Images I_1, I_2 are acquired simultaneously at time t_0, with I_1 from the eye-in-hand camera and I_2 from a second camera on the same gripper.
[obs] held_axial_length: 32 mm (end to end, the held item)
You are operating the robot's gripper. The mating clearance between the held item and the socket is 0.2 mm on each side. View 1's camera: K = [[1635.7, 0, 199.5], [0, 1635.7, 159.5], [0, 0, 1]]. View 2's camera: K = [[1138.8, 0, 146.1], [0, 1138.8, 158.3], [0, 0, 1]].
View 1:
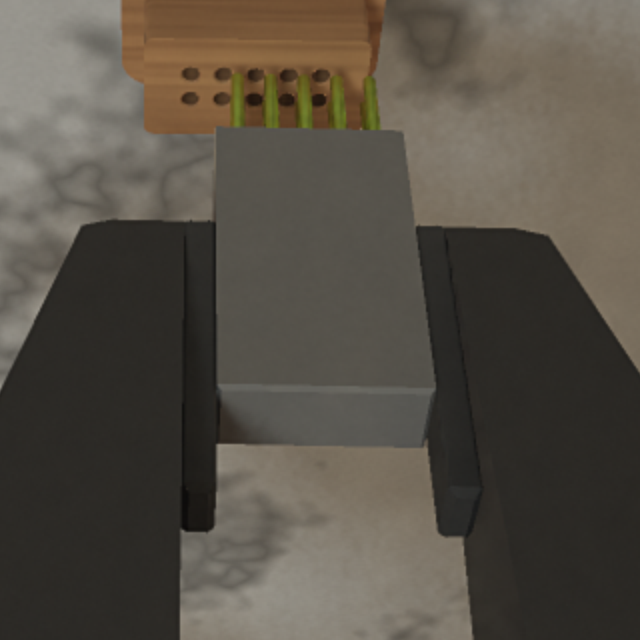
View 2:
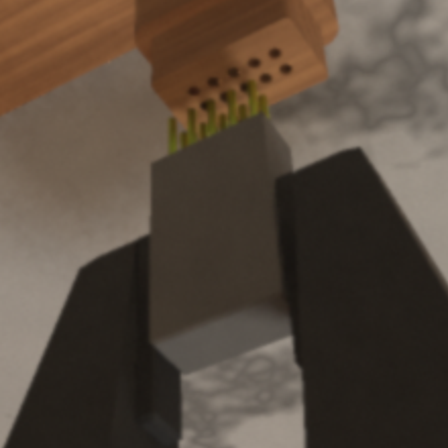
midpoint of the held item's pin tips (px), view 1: [302, 91]
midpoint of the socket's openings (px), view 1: [255, 88]
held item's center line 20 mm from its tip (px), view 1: [314, 282]
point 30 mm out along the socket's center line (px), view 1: [270, 389]
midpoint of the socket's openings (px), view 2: [239, 80]
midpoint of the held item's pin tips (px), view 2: [216, 108]
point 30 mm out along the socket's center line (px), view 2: [254, 291]
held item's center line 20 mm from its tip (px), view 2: [225, 241]
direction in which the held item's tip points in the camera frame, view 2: [0.00, -0.69, 0.73]
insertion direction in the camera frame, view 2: [0.01, -0.69, 0.72]
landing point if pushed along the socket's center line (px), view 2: [216, 100]
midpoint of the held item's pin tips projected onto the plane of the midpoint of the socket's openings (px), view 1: [301, 79]
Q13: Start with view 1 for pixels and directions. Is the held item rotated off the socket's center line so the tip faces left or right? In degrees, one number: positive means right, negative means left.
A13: +1
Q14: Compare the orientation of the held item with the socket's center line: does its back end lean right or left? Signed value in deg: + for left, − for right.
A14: +1
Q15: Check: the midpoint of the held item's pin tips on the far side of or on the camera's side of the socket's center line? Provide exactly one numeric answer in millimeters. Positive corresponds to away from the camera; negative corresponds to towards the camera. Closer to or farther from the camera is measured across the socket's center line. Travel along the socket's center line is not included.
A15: -1
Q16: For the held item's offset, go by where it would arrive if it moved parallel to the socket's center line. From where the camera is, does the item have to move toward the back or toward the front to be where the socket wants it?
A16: back
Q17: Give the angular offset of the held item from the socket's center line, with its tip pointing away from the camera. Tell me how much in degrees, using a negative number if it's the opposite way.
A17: 0
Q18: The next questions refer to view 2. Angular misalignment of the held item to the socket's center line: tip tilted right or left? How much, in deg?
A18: left, 1°
